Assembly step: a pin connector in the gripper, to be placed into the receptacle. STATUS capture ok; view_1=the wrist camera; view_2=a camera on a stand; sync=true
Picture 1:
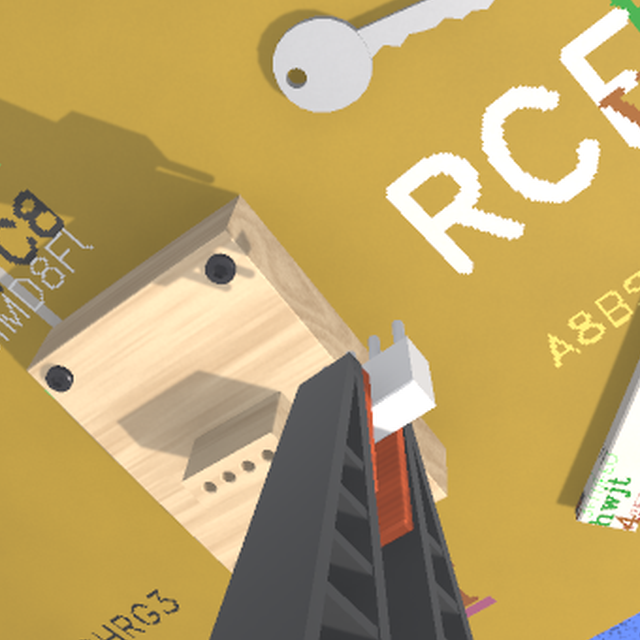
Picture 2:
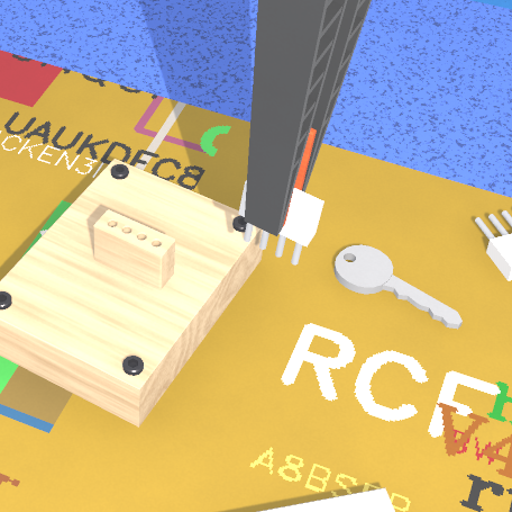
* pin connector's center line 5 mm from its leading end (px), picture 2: x=273, y=239
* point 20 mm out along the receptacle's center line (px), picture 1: x=221, y=541
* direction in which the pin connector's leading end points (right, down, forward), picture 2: [-0.07, 0.72, 0.69]
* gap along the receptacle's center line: 3.4 mm
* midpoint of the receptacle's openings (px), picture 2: x=134, y=232
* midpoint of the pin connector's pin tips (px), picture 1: x=362, y=347
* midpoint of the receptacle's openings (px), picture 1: x=237, y=472

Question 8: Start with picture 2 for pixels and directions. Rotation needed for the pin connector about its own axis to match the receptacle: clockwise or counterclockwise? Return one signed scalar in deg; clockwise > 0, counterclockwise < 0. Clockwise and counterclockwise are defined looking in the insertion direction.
1

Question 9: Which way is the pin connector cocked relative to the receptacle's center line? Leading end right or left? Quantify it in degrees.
left, 4°

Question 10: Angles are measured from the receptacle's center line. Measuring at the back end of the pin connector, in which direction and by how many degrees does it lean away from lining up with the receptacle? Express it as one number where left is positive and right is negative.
-4°
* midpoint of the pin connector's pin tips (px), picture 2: x=270, y=250

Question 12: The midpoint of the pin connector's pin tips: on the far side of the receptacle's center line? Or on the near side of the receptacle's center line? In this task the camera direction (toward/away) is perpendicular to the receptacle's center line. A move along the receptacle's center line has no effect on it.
near side

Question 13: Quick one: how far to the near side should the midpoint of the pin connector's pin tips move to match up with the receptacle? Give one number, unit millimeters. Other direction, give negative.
-6.7

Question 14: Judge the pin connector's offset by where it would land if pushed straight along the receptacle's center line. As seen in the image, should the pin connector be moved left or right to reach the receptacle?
Left

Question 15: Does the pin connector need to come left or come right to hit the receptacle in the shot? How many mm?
Left, 39.9 mm
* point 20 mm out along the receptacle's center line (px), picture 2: x=135, y=183

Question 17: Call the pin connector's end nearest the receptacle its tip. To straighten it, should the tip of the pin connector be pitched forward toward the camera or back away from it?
The tip should be pitched forward toward the camera.

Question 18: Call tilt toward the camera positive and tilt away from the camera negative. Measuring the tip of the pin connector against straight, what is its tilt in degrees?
-3°
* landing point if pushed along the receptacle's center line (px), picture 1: x=363, y=337
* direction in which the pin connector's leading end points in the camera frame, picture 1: [0.00, -0.56, 0.83]
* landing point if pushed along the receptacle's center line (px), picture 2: x=269, y=259

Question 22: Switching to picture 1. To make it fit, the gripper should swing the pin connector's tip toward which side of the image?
Right

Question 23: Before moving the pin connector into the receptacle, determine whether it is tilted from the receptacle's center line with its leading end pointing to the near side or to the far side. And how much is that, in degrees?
far side, 3°

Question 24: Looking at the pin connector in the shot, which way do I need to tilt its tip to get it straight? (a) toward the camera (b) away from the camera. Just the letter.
a
